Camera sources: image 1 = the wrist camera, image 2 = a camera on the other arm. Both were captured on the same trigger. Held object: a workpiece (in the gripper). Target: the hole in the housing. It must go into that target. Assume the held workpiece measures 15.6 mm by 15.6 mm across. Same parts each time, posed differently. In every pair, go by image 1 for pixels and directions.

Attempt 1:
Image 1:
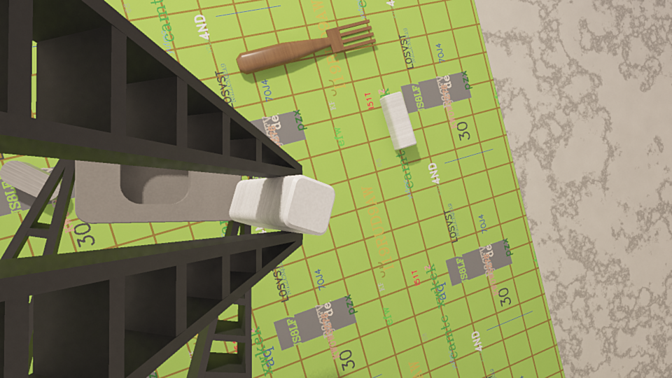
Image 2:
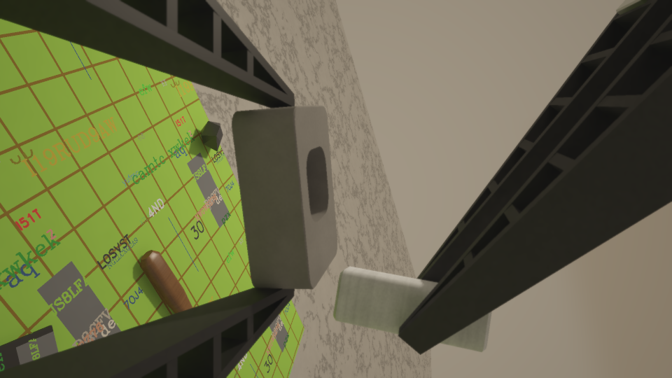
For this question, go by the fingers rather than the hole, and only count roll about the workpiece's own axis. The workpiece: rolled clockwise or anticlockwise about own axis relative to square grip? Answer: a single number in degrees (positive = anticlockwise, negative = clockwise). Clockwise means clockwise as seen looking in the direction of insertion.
-16
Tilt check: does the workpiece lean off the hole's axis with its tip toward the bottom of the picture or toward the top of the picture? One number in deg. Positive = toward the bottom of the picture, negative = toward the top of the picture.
-1
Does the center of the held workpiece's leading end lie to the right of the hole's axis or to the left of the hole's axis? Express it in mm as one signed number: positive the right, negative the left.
32.8
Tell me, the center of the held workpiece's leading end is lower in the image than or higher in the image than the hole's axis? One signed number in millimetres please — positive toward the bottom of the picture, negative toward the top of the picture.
11.7
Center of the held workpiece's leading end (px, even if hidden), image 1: (251, 204)
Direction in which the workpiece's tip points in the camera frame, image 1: [-0.57, 0.01, 0.82]

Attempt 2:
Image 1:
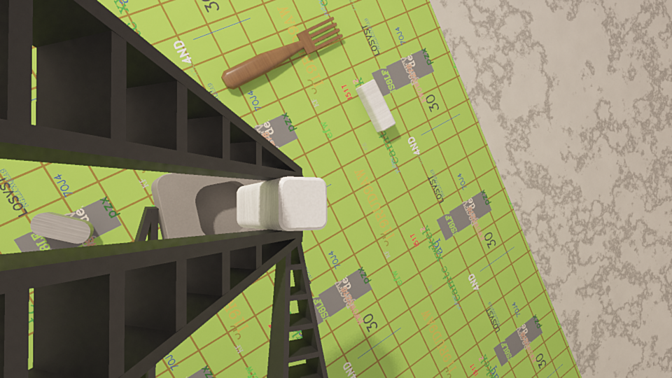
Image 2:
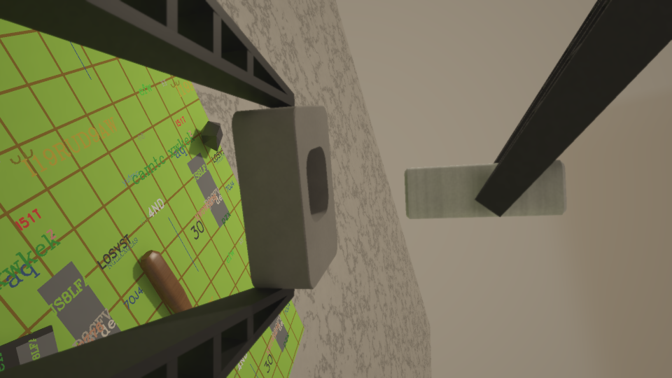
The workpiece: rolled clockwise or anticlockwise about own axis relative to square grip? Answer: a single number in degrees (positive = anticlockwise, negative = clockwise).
0
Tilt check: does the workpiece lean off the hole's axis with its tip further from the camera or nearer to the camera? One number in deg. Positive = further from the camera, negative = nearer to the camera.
1
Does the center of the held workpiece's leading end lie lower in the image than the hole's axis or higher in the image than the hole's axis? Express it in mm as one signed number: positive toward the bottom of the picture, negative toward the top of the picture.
-0.5
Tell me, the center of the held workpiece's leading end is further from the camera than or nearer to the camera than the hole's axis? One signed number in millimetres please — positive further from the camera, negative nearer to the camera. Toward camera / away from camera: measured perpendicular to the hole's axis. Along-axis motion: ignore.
4.2
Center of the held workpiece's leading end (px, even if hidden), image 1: (256, 206)
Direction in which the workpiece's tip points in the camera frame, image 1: [-0.49, 0.04, 0.87]

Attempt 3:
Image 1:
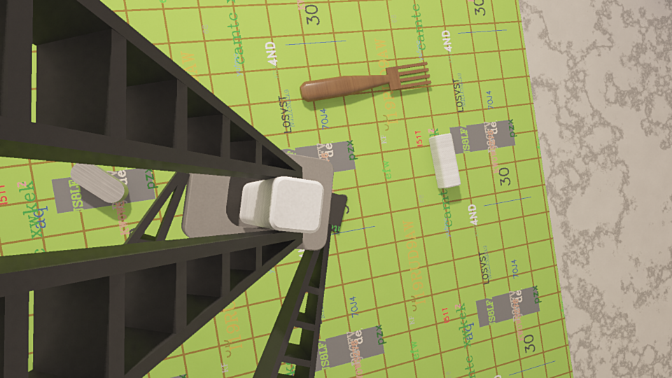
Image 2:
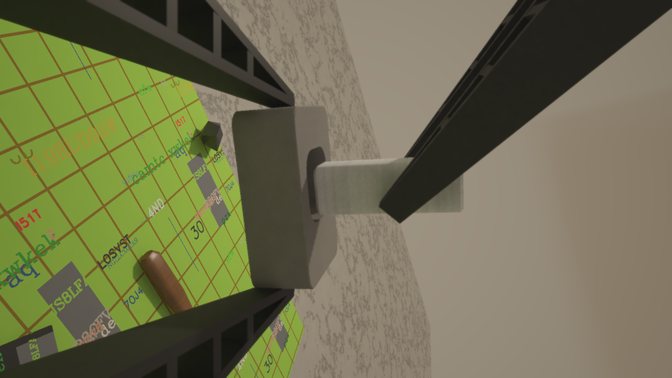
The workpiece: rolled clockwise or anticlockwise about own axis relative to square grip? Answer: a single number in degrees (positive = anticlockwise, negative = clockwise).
-7
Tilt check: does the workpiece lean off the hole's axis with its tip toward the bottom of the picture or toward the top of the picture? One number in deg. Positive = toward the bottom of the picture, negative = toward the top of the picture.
0
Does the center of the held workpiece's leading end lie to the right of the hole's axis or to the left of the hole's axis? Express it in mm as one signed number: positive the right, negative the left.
0.7
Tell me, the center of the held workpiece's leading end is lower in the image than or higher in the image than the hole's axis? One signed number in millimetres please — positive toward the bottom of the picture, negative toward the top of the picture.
2.5
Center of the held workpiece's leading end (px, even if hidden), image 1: (260, 204)
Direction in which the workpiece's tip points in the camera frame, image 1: [-0.42, 0.02, 0.91]

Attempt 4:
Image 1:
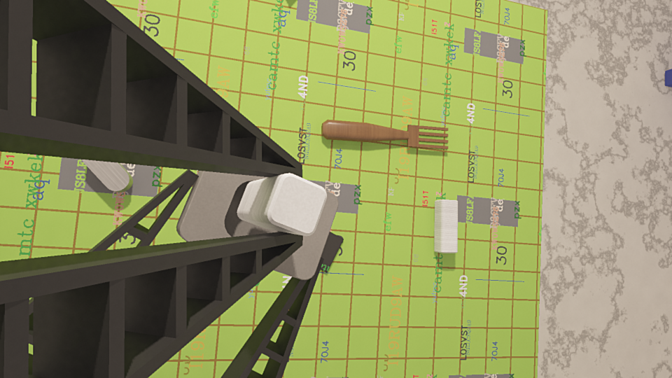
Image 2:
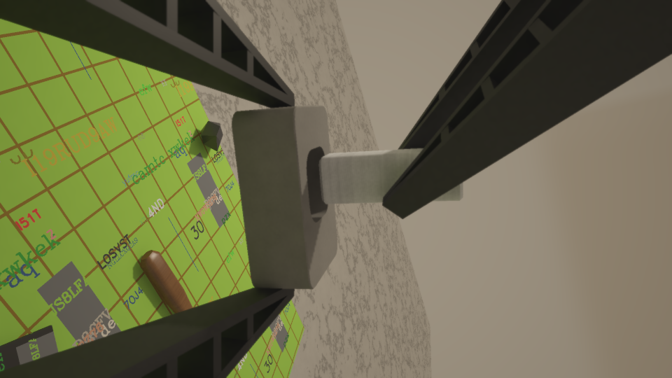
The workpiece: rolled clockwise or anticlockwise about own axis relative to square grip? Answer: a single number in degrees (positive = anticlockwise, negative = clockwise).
-21
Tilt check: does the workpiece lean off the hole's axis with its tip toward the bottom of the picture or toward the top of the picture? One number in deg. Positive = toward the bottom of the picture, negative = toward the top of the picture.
0
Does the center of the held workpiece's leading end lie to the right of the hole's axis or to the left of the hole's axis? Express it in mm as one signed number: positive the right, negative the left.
0.2
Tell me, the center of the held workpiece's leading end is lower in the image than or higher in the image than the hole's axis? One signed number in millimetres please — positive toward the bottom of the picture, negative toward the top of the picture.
-3.7
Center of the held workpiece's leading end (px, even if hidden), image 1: (260, 205)
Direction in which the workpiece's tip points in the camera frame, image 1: [-0.42, 0.02, 0.91]
